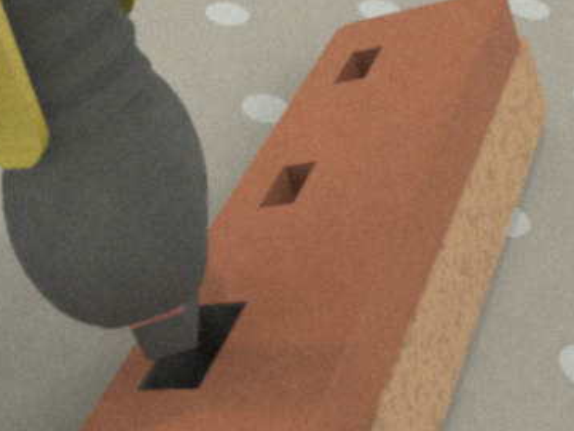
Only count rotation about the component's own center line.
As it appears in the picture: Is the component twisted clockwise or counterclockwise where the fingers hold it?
counterclockwise
